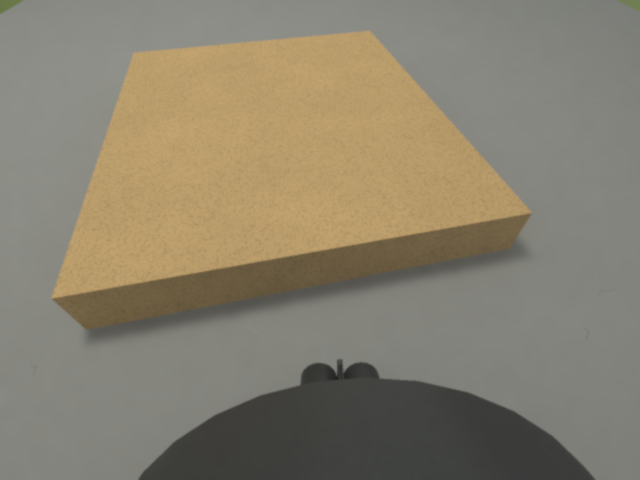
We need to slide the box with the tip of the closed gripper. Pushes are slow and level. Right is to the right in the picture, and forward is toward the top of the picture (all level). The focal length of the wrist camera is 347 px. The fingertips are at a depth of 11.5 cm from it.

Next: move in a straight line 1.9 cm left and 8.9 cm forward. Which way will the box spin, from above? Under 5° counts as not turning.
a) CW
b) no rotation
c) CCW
b

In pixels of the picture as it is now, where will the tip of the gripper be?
(295, 196)

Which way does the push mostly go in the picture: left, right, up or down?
up

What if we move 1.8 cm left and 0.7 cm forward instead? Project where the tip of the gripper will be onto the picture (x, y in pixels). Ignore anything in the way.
(287, 354)

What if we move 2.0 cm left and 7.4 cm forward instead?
(292, 217)
